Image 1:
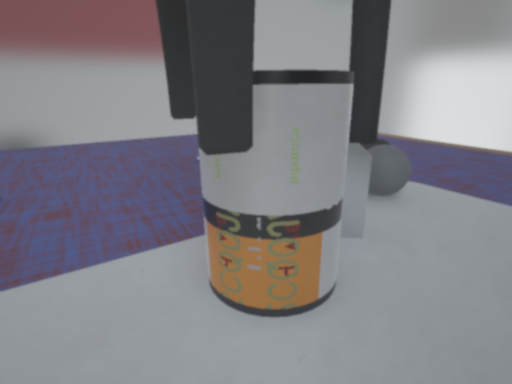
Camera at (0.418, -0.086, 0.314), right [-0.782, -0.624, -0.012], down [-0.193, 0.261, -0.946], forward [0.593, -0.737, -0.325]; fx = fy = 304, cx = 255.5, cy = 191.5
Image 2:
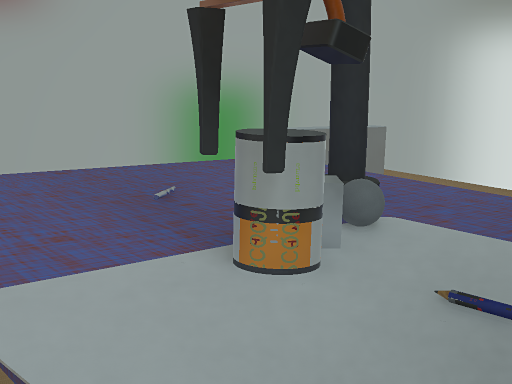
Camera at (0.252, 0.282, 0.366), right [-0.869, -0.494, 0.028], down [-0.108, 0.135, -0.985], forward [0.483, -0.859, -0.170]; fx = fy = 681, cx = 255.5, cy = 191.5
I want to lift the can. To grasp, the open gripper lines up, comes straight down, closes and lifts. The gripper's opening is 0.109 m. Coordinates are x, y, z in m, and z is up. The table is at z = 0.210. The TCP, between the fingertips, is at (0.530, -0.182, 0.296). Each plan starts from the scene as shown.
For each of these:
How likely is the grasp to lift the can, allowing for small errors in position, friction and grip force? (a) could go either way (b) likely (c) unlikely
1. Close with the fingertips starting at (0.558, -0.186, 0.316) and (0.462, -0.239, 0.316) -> b
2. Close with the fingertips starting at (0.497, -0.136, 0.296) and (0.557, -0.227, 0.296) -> c
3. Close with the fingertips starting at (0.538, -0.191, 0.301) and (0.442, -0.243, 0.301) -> a
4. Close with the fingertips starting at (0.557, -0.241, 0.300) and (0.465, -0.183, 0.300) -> b
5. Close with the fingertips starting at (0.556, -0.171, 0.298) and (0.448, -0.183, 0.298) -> c
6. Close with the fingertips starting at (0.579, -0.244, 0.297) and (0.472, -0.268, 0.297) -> c
